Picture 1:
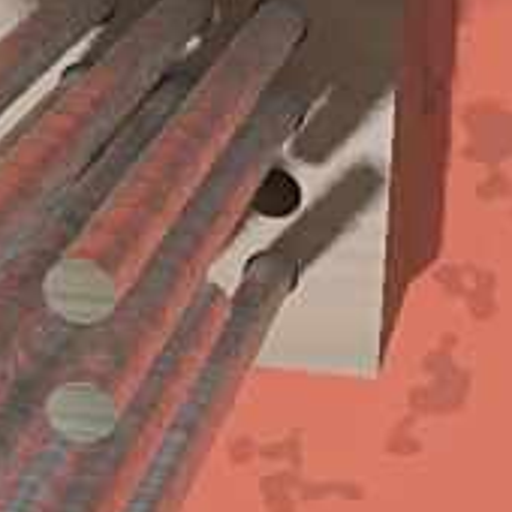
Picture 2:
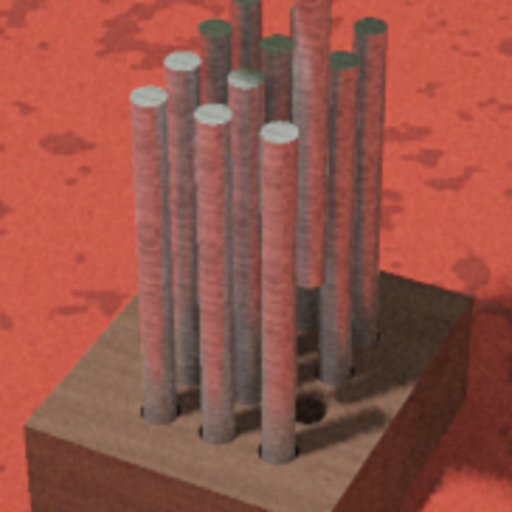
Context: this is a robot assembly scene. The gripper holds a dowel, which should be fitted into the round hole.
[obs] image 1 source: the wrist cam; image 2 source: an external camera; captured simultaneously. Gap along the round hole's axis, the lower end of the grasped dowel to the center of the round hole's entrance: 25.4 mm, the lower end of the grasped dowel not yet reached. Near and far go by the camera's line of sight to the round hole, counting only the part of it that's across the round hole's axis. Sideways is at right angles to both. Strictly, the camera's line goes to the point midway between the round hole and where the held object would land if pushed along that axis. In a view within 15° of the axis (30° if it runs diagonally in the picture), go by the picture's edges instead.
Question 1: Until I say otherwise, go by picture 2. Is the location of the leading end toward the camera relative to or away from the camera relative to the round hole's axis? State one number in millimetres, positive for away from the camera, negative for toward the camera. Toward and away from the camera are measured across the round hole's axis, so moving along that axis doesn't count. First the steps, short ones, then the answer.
Picture 2: leading end at [308, 277], round hole at [307, 410]
Picture 1: leading end at [203, 303], round hole at [273, 193]
Let g be the gap along the axis, d the offset away from picture 2's camera, and s the offset to the right in picture 2
s ≈ 0.0 mm
In picture 2 it looks 19.5 mm out along the axis: 0.75 g + 0.66 d = 19.5
In picture 1 it looks 12.0 mm out along the axis: 0.49 g - 0.57 d - 0.66 s = 12.0
Solving: g = 25.3 mm, d = 0.7 mm
Answer: +0.7
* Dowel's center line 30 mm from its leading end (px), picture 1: [90, 499]
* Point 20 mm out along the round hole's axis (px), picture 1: [222, 282]
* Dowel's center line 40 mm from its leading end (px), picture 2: [312, 44]
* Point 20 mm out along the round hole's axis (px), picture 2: [308, 308]
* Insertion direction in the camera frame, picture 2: [0.02, 0.81, 0.59]
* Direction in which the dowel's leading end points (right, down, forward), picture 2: [0.02, 0.81, 0.59]
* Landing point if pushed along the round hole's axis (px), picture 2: [307, 407]
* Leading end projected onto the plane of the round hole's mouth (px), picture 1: [271, 188]
